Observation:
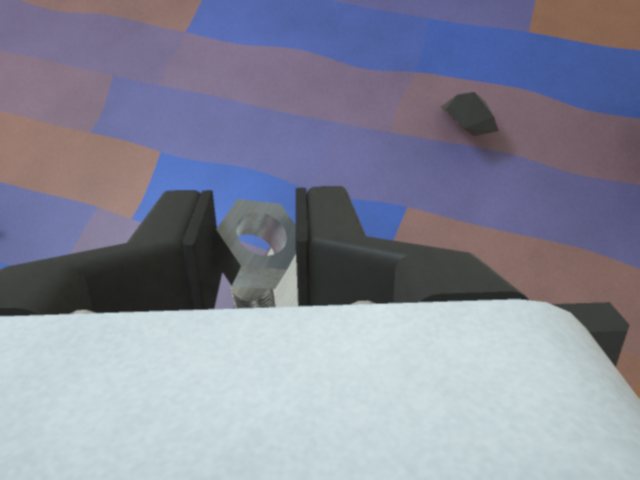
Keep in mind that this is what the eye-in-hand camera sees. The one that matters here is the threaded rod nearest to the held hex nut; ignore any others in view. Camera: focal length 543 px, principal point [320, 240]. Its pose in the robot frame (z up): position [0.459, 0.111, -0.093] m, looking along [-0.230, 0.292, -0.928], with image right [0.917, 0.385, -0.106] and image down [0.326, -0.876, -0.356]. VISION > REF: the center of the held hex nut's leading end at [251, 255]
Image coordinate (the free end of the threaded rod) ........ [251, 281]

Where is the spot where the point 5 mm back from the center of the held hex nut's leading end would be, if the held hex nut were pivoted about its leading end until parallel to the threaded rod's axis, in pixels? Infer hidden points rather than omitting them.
[248, 241]
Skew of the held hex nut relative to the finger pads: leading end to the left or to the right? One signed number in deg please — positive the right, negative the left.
-20.2
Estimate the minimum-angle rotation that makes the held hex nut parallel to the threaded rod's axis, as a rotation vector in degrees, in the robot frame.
[7, -18, 5]
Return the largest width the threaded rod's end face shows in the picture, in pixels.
42 px
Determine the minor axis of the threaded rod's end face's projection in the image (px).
35 px
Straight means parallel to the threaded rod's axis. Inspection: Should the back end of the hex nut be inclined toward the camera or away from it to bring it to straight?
The back end should be inclined 5.7° away from the camera.
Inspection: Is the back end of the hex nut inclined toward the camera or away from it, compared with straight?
The back end is inclined 5.7° toward the camera.
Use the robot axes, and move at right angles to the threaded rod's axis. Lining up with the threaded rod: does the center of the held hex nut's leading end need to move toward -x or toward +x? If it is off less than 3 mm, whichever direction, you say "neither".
neither
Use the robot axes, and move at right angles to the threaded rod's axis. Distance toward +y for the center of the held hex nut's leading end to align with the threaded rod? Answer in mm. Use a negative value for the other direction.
0
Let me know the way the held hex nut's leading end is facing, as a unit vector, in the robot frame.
[-0.32, -0.38, -0.87]
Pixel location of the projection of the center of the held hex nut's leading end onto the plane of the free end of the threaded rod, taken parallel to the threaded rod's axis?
[256, 283]
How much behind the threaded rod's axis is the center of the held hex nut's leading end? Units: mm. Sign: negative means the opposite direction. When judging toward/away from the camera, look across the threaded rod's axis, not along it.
-1
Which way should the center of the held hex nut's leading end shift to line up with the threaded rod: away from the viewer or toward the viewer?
away
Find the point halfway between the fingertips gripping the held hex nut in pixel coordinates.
[257, 231]
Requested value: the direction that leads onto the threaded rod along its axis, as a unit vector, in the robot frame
[0.00, -0.28, -0.96]
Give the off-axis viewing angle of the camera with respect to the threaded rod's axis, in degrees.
32.1°
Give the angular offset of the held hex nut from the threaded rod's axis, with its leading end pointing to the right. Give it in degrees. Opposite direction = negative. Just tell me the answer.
-19.5
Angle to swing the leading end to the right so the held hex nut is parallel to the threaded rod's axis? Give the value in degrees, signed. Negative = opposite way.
19.5
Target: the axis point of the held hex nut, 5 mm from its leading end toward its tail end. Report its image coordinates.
[257, 242]
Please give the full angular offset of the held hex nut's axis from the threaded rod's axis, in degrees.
20.3°
